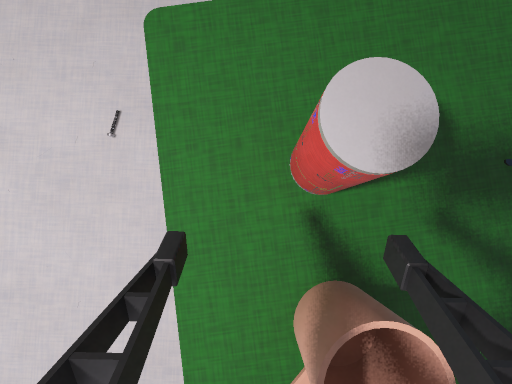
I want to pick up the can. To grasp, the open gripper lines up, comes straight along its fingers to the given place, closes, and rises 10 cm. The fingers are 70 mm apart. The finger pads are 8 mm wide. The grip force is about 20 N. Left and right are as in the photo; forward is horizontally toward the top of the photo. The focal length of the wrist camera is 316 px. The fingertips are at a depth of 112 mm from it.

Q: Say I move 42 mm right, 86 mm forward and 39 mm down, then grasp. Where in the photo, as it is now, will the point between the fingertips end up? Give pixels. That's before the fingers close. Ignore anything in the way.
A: (361, 64)

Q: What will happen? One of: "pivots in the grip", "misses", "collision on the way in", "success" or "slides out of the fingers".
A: slides out of the fingers

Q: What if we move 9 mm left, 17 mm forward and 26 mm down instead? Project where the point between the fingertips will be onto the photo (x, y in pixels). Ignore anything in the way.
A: (258, 201)

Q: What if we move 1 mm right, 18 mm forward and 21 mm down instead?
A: (283, 197)

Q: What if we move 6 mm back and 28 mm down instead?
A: (280, 253)
